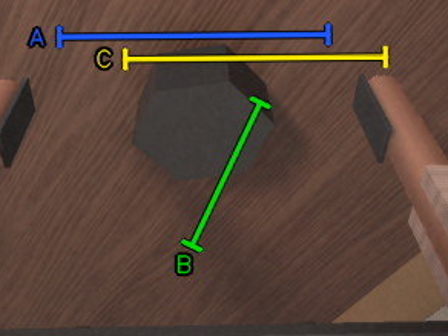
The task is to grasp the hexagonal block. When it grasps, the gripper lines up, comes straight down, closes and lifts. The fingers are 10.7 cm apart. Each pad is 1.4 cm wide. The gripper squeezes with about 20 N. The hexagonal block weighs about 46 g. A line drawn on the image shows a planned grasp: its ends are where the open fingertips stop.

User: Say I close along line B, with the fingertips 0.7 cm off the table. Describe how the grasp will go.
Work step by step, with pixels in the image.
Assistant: Open fingertips: [191, 245] and [260, 102]
Way in: a finger hits the hexagonal block at [250, 125].
Answer: A finger hits the hexagonal block on the way in.
